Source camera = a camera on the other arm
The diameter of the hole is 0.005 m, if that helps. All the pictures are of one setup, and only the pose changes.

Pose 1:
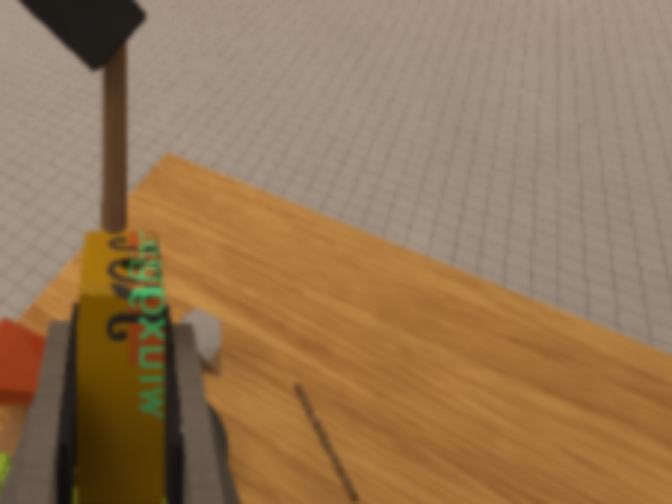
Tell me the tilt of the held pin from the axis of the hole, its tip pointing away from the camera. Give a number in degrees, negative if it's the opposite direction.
0
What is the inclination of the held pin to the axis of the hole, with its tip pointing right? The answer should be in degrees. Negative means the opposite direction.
0
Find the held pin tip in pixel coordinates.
(113, 227)

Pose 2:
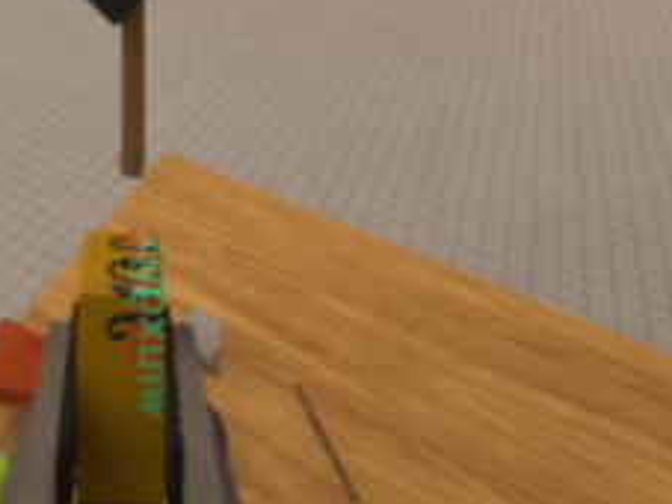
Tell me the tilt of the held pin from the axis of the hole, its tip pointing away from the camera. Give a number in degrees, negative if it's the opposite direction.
0
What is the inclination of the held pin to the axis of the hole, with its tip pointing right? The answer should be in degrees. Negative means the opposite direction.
0
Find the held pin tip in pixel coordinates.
(132, 172)

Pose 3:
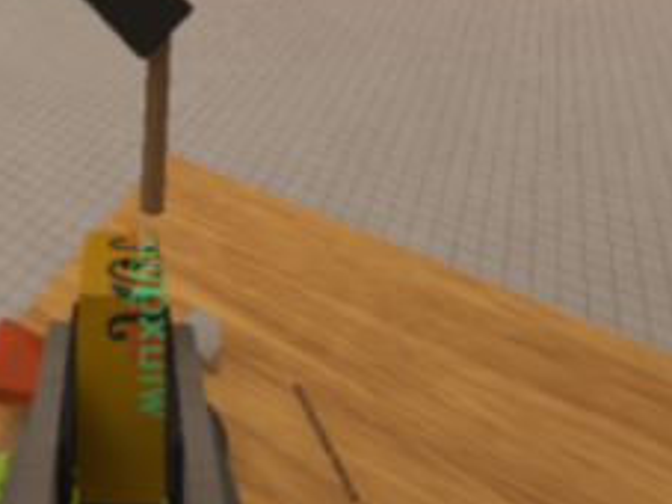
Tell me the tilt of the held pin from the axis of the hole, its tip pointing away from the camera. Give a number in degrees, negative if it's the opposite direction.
-1
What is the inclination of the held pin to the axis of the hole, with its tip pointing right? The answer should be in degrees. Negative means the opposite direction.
-2
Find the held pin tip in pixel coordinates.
(151, 210)

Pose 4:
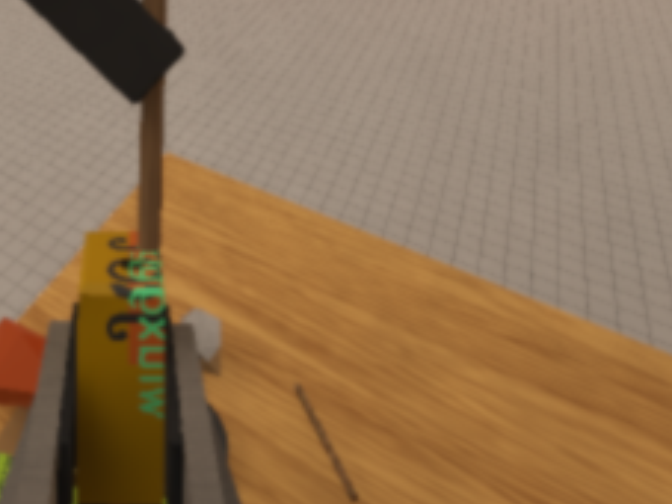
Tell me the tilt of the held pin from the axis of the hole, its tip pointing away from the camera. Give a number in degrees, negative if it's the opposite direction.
4
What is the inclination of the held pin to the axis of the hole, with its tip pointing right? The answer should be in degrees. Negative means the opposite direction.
-1
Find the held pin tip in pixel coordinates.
(149, 244)

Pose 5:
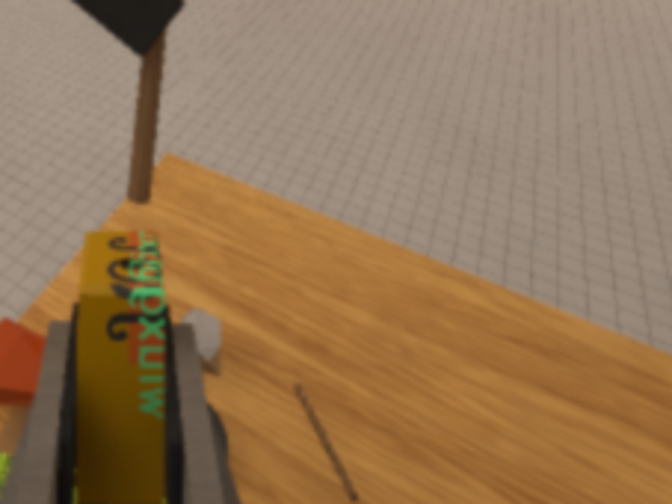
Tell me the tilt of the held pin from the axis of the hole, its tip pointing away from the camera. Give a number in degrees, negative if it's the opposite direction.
-1
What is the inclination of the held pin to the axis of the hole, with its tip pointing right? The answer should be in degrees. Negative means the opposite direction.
-6
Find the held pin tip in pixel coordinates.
(138, 198)
